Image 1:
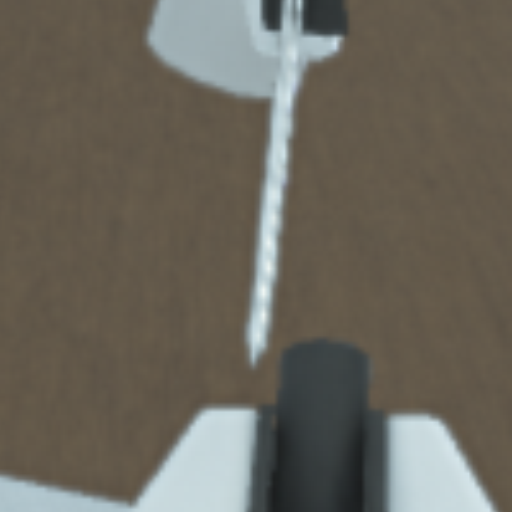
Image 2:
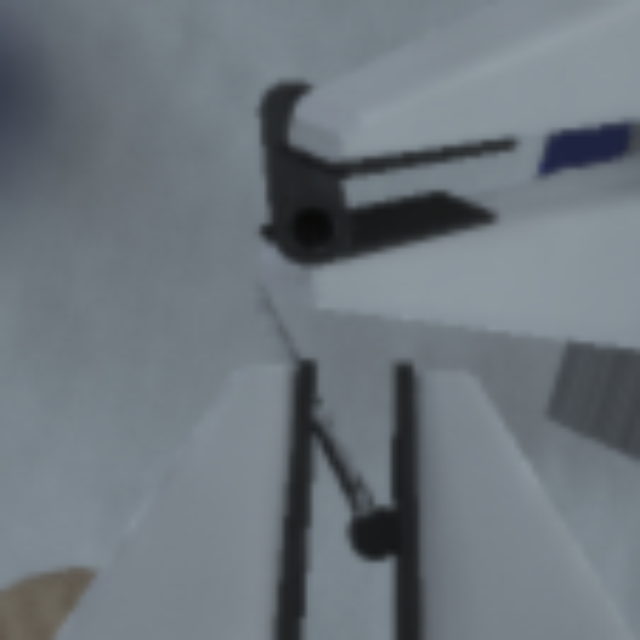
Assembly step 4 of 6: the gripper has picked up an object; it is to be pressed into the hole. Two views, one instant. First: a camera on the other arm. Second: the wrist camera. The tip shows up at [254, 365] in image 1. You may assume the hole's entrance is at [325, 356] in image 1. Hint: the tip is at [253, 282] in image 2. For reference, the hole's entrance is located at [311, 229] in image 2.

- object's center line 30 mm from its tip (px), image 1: [285, 75]
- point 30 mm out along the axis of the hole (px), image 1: [340, 78]
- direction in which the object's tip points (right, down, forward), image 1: [-0.08, 0.96, -0.25]
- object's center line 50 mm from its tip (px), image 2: [359, 498]
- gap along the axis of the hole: 0.7 mm
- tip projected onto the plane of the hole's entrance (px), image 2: [253, 280]
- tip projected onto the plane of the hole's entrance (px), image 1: [254, 371]
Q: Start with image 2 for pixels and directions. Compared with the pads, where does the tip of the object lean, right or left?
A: left
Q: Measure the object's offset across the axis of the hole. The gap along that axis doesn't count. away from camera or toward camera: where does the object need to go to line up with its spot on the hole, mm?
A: toward camera, 4.8 mm
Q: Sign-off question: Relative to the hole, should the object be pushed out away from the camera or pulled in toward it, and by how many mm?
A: In toward the camera, 4.8 mm
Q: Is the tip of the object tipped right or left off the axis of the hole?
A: left
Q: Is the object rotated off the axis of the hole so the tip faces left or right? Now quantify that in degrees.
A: left, 7.9°
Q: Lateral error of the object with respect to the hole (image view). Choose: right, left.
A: Left
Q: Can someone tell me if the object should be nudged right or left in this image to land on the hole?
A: It should be nudged right.
